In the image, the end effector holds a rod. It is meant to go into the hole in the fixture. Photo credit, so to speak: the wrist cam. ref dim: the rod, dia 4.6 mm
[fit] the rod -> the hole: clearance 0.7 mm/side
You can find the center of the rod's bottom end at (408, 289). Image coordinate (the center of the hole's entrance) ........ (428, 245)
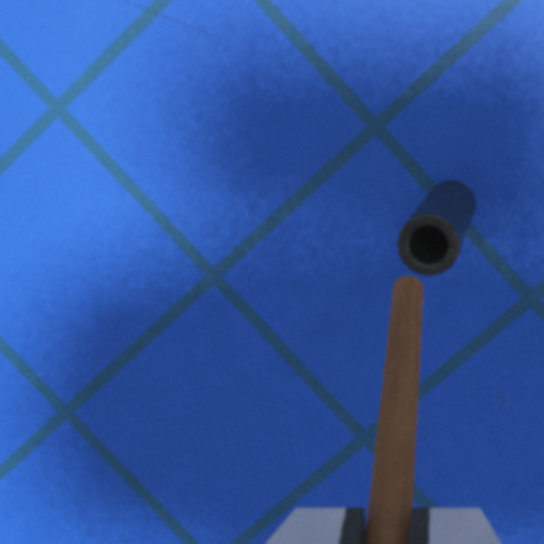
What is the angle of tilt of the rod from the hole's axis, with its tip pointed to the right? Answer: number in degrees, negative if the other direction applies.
-5
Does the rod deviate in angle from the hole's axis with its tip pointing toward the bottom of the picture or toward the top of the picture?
up
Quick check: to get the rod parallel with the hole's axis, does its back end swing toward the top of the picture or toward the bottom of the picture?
up
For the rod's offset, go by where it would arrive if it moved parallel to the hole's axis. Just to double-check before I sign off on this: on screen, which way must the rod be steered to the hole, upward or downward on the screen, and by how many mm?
Upward, 5.8 mm
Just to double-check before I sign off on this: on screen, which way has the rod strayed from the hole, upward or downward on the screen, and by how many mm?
Downward, 5.8 mm
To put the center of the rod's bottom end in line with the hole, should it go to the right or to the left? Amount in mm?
2.5 mm right
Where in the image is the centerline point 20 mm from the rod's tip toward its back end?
(402, 364)
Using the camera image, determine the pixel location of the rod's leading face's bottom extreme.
(408, 302)
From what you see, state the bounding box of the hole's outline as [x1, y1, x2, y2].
[408, 226, 447, 265]
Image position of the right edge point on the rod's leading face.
(423, 288)
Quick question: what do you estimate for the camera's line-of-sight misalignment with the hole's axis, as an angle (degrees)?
13
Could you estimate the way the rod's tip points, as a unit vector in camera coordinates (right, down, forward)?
[0.00, -0.42, 0.91]
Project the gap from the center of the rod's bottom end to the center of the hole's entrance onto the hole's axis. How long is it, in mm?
Hard to tell from nearly end-on: roughly 0 to 14 mm. A look from the side would help.
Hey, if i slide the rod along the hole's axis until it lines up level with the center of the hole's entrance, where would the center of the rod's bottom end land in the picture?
(411, 282)
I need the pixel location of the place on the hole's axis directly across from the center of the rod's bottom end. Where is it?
(425, 251)
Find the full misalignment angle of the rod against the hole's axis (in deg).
16
